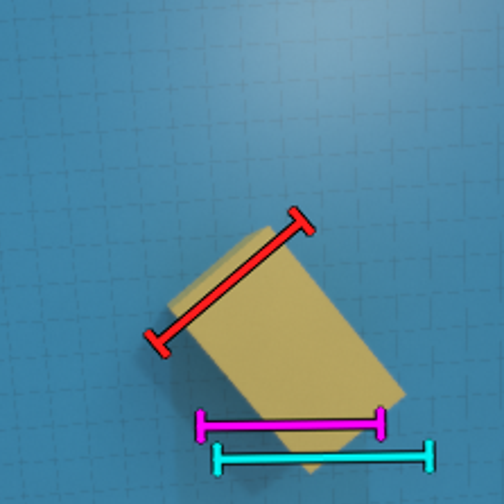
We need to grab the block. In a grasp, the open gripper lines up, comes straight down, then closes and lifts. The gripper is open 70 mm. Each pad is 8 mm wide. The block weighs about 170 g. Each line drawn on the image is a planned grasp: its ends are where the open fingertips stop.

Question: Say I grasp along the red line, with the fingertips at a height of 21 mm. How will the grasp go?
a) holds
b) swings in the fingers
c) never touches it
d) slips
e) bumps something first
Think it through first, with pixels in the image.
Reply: Open fingertips: (157, 343) and (301, 221)
Way in: clear.
The fingers overlap it by 40 mm from their tips.
Width at the pads: 41 mm
Once gripped, the pads press on it head-on.
Weight: about 170 g
Center of mass: (276, 346), 28 mm horizontally from the middle of where it's gripped
The pads can hold that.
Answer: a
